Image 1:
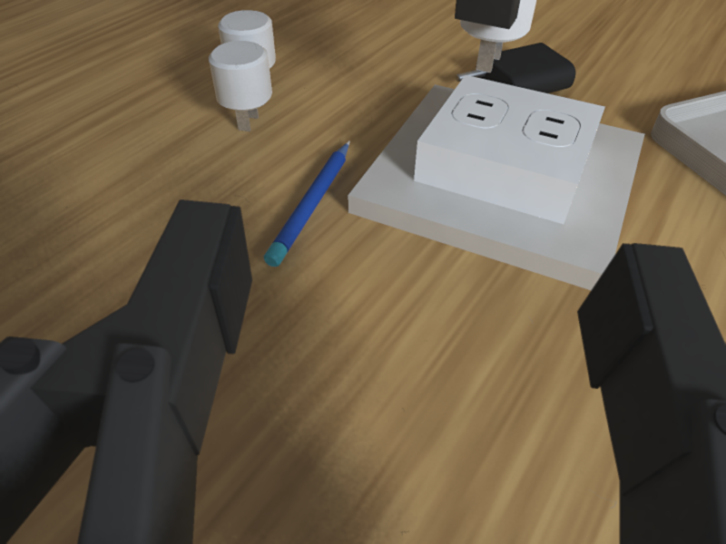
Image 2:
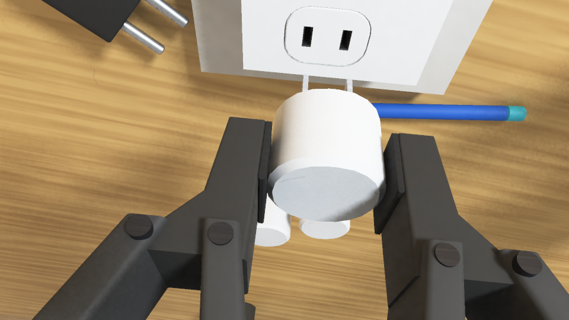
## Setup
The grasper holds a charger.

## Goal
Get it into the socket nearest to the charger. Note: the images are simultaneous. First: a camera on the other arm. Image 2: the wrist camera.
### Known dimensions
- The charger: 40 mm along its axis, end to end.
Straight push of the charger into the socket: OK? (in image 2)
Yes. It's lined up and straight, so guide it straight in.
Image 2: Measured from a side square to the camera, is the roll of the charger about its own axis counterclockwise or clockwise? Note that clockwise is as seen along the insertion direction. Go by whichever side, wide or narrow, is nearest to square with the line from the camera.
Clockwise
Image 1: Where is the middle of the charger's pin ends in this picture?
(488, 64)
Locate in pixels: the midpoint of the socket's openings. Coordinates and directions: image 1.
(480, 110)
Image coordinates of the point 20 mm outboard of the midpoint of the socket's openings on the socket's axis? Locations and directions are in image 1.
(487, 68)
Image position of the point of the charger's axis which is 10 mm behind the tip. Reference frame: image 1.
(492, 41)
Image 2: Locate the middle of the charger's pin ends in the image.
(326, 83)
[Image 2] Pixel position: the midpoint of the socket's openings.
(326, 38)
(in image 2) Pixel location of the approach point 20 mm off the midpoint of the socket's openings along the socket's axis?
(325, 79)
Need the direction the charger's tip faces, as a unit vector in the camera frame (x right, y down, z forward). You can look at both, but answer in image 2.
[0.07, -0.80, 0.60]
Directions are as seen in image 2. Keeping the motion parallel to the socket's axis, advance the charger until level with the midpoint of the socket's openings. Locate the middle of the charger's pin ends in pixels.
(327, 38)
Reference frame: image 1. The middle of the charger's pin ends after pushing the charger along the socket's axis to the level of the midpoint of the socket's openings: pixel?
(480, 110)
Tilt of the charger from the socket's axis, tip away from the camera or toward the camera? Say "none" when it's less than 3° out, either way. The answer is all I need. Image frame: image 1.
none
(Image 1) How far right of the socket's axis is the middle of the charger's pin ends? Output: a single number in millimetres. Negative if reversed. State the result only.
0
